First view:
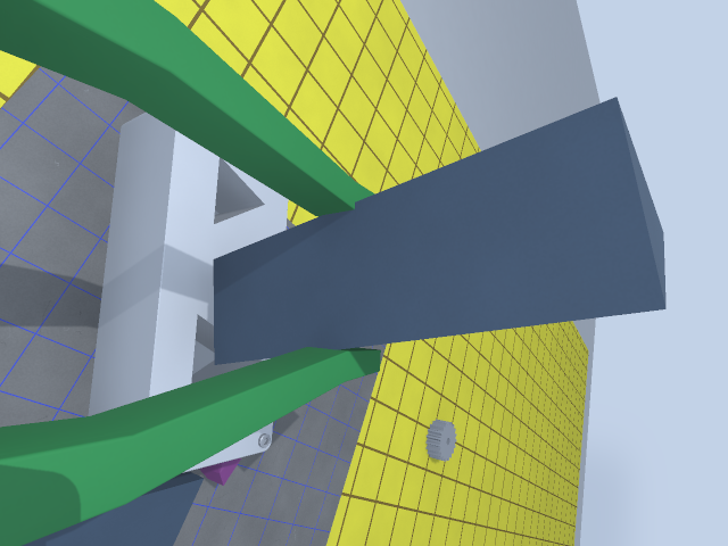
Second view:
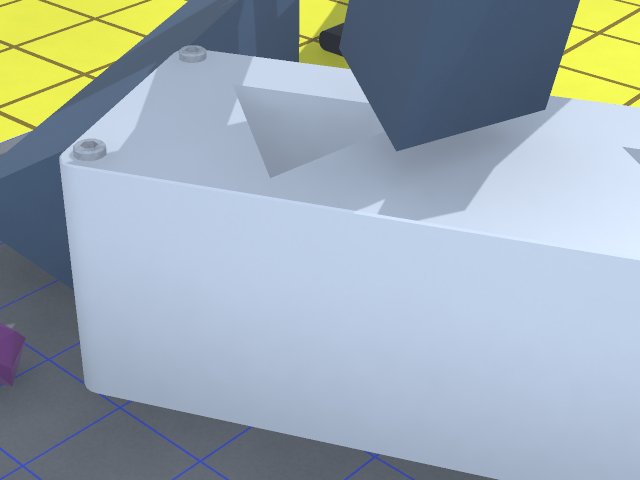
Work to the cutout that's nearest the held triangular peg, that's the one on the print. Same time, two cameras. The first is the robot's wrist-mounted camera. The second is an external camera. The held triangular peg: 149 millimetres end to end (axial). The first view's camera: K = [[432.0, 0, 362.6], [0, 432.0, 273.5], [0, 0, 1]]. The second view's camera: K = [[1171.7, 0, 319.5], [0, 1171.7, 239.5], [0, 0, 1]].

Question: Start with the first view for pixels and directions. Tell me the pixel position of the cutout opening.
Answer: (219, 366)
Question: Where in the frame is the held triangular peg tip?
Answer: (240, 312)
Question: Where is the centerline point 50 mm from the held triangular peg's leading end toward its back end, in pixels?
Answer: (322, 291)
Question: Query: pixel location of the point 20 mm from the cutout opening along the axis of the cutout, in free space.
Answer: (248, 371)
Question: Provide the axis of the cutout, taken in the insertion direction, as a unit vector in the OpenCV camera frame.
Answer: [-0.79, 0.03, 0.62]
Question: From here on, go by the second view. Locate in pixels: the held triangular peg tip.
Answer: (427, 100)
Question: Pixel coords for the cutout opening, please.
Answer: (311, 122)
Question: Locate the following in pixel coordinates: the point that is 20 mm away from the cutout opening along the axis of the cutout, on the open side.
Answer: (312, 27)
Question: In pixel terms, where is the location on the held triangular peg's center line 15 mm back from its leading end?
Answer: (446, 27)
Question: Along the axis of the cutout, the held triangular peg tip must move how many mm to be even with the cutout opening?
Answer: 8.9 mm
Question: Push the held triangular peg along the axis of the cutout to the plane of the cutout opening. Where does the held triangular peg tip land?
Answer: (424, 142)
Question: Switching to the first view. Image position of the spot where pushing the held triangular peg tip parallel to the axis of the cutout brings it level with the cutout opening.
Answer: (227, 311)
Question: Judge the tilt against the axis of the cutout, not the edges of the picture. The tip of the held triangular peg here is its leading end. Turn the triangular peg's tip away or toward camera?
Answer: toward
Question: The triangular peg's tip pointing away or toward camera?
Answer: away
